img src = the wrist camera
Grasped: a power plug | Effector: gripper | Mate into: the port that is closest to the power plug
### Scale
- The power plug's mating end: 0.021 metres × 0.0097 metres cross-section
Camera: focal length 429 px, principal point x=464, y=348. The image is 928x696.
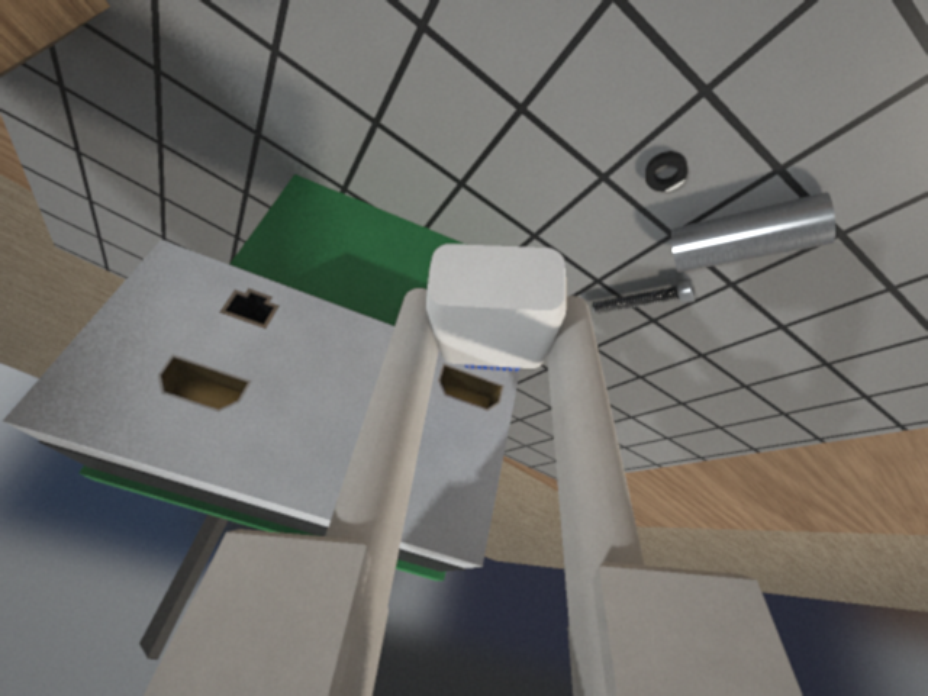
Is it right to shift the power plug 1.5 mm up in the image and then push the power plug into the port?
No. That move goes the wrong way. Swing the power plug's rear end 19° right and 10° up in the image, pivoting on its leading end. Turn it 11° clockwise, as seen from its rear end. Move the power plug 1.5 mm down in the image. Then slide it straight in.

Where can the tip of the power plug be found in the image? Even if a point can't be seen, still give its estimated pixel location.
x=492, y=354

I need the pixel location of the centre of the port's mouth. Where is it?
x=470, y=388

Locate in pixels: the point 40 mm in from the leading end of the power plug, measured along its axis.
x=495, y=295

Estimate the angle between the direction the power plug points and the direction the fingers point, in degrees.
60°

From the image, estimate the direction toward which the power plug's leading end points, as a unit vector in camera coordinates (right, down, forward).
[0.04, 0.32, 0.95]

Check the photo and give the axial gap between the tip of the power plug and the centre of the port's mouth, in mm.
23.0 mm

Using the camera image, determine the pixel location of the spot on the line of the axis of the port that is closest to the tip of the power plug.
x=493, y=359

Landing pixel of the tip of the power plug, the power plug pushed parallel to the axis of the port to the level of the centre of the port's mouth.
x=468, y=384
